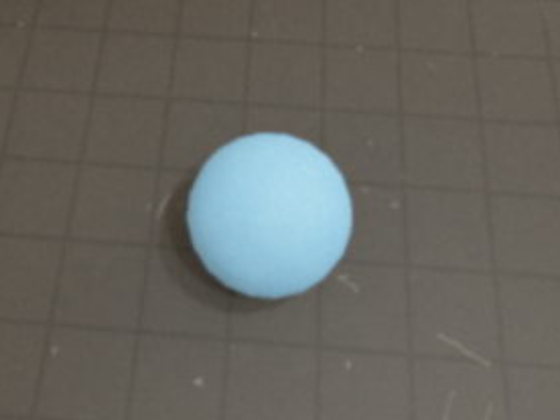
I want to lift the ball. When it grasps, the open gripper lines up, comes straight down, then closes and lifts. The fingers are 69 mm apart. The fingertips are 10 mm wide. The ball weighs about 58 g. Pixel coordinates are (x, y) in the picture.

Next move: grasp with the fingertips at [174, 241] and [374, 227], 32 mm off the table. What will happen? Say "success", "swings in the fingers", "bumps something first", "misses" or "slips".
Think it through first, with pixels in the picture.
Way in: clear.
The fingers overlap it by 25 mm from their tips.
Width at the pads: 54 mm
Once gripped, the pads press on it about 15° from head-on.
Weight: about 58 g
Center of mass: [268, 214], 9 mm horizontally from the middle of where it's gripped
The pads can hold that.
Answer: success
